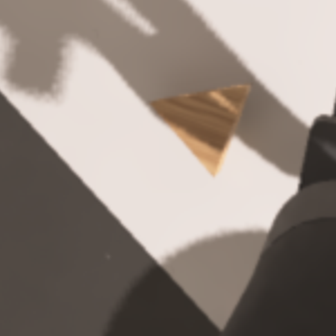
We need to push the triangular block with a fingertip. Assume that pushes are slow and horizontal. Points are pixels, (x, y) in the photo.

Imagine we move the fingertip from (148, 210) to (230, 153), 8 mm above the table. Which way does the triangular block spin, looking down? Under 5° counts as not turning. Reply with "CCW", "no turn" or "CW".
CCW
